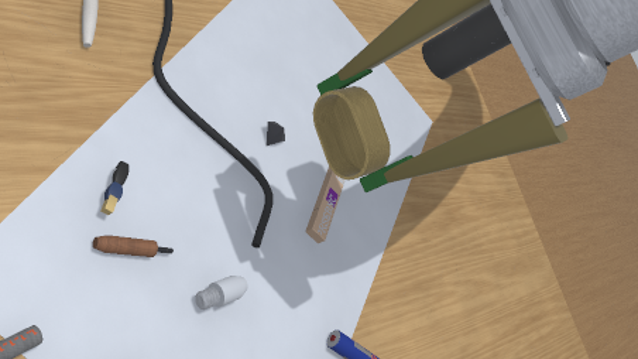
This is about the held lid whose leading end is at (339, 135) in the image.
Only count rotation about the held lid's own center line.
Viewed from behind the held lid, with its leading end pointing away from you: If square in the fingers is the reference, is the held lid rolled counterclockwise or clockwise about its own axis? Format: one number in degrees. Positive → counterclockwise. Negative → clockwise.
4.2
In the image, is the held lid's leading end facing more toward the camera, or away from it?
Toward
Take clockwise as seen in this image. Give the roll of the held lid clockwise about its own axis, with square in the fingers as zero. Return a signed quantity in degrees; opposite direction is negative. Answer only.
4.2
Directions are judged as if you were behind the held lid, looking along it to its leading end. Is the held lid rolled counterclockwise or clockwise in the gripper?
Counterclockwise
